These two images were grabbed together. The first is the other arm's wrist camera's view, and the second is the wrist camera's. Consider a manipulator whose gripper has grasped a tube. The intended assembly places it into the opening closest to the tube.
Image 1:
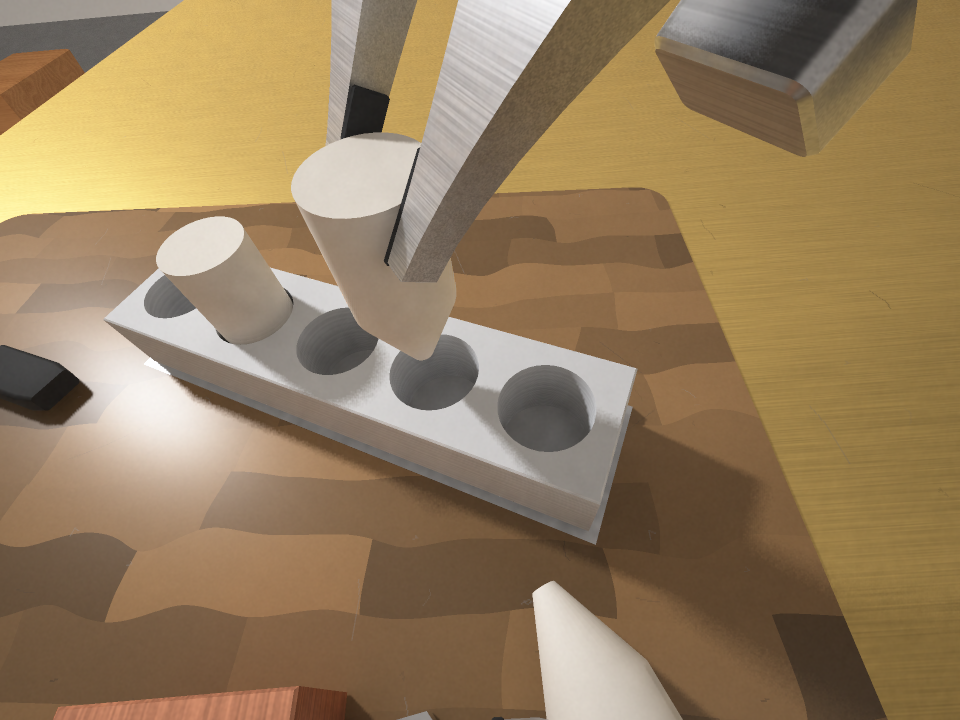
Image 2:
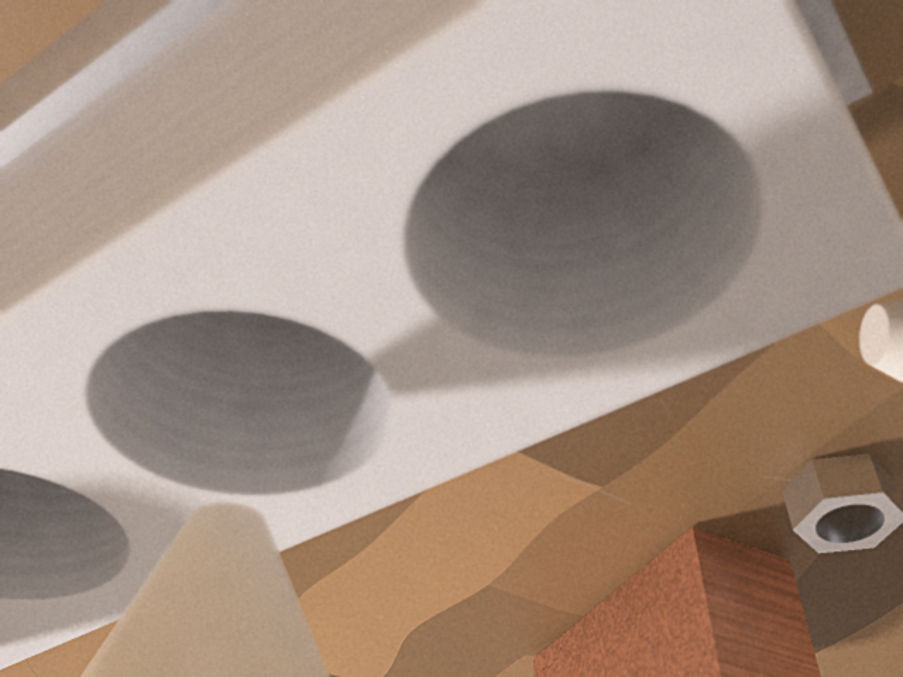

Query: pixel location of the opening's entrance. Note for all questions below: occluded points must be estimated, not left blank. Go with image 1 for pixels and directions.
(434, 370)
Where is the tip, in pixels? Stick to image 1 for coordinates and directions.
(422, 351)
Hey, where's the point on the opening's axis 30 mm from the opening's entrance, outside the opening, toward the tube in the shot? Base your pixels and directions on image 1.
(411, 301)
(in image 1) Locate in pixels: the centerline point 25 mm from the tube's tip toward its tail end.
(401, 287)
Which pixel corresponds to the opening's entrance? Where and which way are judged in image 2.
(242, 412)
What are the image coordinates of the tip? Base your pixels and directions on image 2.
(227, 522)
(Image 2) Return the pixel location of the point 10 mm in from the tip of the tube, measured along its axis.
(215, 638)
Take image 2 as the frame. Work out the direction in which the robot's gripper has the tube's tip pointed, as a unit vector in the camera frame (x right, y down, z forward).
[-0.05, -0.75, 0.66]
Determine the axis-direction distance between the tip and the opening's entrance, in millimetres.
10
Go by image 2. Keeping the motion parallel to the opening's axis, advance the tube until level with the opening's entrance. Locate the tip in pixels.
(240, 421)
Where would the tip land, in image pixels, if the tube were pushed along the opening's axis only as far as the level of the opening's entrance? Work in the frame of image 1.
(429, 371)
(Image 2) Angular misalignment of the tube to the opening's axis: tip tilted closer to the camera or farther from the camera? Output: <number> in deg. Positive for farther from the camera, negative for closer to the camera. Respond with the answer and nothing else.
0
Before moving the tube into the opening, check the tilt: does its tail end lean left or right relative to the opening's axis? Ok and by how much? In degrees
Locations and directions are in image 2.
1 degree right
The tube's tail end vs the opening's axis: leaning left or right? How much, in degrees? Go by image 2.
1 degree right
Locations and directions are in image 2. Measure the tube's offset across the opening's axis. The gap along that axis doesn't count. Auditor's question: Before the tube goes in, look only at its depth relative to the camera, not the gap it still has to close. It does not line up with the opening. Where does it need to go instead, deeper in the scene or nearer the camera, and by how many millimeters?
Nearer the camera, 1 mm
